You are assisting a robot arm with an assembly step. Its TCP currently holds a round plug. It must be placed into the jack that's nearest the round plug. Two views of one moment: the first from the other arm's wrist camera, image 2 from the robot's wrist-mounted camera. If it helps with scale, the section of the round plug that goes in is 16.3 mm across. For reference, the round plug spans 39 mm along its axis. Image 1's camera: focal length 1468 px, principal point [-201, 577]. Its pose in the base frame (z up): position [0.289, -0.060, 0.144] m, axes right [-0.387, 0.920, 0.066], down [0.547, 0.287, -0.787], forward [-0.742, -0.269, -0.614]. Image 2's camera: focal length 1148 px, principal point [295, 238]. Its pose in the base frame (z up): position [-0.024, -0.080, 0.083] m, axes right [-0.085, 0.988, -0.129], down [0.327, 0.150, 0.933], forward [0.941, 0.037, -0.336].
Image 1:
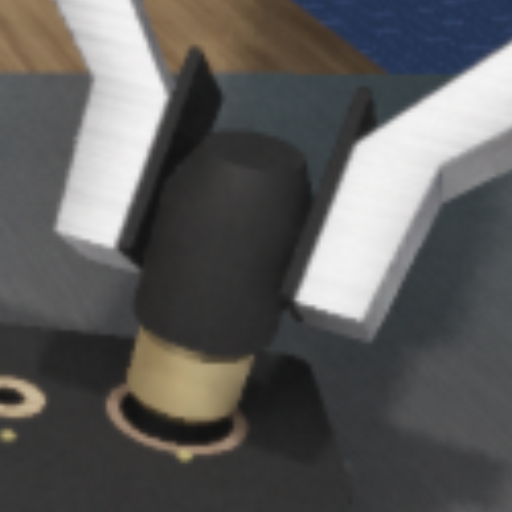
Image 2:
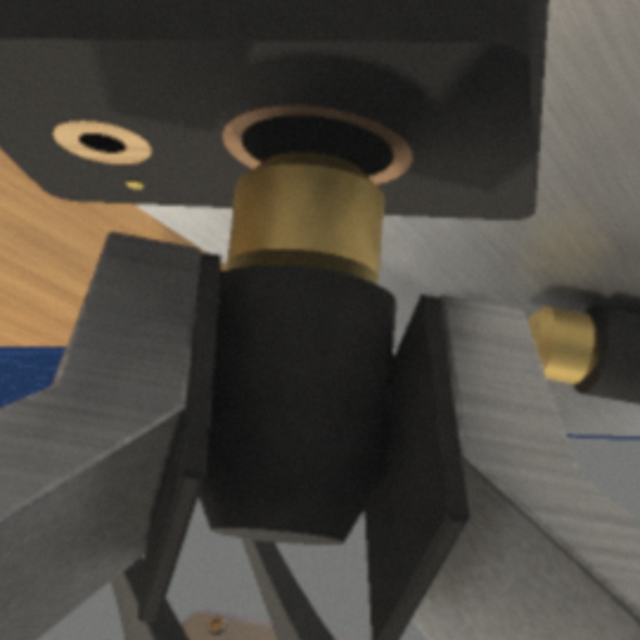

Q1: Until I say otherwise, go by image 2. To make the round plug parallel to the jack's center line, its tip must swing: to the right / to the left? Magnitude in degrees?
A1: Right, 2°
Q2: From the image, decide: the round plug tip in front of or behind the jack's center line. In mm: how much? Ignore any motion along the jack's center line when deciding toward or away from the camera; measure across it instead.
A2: Behind, 1 mm
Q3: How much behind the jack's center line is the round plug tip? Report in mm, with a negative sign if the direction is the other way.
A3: 1
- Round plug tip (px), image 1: [178, 402]
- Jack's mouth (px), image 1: [176, 415]
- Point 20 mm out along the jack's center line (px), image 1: [208, 293]
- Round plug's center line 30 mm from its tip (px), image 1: [235, 213]
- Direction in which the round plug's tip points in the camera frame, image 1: [-0.10, 0.77, 0.63]
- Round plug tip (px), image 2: [312, 173]
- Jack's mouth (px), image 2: [317, 149]
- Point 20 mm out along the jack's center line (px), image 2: [293, 323]
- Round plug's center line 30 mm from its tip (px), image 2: [285, 446]
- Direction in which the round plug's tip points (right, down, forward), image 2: [0.09, -0.94, 0.33]
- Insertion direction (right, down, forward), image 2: [0.13, -0.93, 0.34]
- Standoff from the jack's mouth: 3 mm
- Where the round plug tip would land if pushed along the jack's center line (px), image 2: [314, 152]
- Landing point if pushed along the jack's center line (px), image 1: [174, 417]
